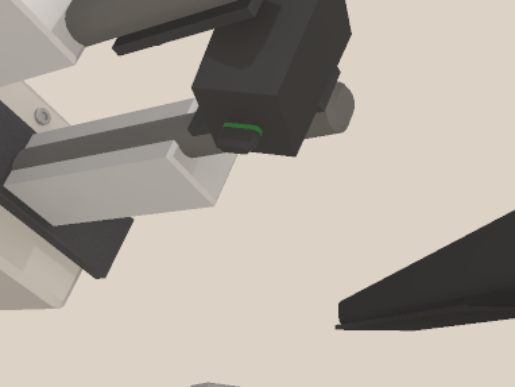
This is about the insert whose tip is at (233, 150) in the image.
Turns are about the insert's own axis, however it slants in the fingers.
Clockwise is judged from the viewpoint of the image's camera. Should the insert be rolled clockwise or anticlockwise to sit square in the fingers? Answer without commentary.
anticlockwise
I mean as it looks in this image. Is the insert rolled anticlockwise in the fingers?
no
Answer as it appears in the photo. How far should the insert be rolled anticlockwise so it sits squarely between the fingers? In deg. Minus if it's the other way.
22
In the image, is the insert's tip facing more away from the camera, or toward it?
toward
